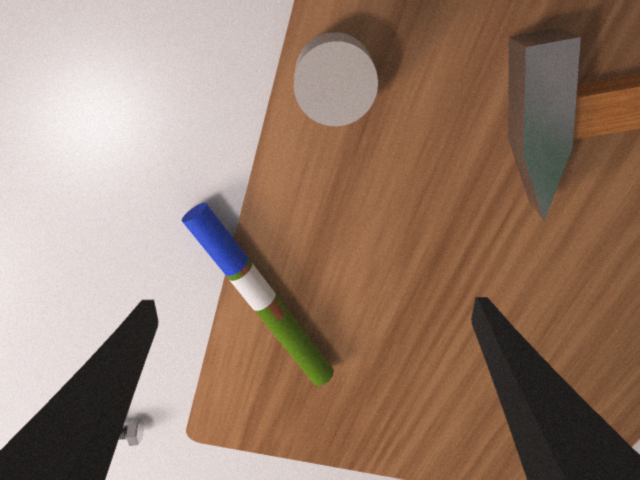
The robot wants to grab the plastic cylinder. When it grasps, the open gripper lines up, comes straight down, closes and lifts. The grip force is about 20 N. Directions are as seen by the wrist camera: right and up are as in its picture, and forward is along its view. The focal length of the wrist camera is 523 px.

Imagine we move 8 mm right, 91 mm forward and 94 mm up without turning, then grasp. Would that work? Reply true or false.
true

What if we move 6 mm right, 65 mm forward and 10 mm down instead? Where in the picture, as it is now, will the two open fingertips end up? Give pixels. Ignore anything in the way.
(222, 313) and (442, 311)

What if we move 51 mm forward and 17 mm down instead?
(198, 338) and (433, 336)

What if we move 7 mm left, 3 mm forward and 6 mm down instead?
(136, 329) and (446, 327)

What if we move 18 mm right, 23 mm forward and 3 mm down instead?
(233, 309) and (506, 307)
